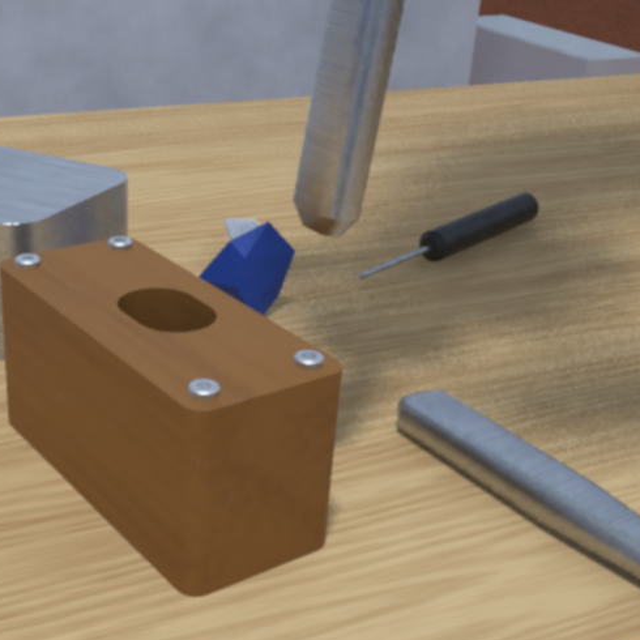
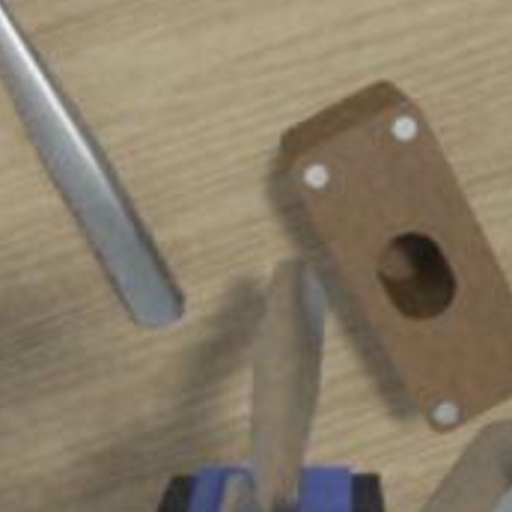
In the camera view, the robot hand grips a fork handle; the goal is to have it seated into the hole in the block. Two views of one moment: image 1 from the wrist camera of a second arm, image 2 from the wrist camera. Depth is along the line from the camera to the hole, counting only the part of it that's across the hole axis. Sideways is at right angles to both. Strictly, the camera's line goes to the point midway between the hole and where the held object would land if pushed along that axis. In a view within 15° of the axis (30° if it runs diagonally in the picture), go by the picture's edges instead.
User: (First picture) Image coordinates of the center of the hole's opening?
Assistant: (166, 309)

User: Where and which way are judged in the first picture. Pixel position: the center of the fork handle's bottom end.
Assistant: (321, 229)

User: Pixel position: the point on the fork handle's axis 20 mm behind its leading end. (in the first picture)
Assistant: (342, 123)

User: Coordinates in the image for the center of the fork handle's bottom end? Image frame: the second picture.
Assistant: (300, 283)

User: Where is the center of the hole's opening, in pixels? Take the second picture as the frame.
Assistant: (416, 276)

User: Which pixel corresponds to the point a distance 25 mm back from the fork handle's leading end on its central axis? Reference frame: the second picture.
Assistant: (294, 327)

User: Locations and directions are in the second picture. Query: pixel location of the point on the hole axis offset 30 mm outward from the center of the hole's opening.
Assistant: (440, 317)

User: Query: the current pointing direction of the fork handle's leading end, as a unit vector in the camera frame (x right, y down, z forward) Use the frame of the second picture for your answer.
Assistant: [-0.05, -0.34, 0.94]

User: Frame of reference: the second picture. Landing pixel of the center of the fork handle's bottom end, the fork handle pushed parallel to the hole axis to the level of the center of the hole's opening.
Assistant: (294, 260)

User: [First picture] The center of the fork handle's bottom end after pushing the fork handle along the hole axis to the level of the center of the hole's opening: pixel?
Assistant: (314, 317)

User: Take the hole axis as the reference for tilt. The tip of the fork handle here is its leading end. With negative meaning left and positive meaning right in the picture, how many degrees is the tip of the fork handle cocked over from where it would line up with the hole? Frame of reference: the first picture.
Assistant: -6°

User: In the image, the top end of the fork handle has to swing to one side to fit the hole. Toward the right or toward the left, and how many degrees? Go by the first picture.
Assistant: Toward the left, 6°

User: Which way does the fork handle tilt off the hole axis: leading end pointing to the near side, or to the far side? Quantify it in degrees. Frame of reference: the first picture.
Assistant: near side, 4°

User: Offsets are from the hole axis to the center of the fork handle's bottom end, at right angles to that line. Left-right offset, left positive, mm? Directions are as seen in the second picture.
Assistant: 24.8 mm

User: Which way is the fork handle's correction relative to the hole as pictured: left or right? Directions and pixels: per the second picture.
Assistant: Right

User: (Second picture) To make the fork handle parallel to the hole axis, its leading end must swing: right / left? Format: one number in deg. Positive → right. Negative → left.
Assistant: -8

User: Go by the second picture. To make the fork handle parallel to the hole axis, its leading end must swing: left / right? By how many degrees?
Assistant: left, 8°
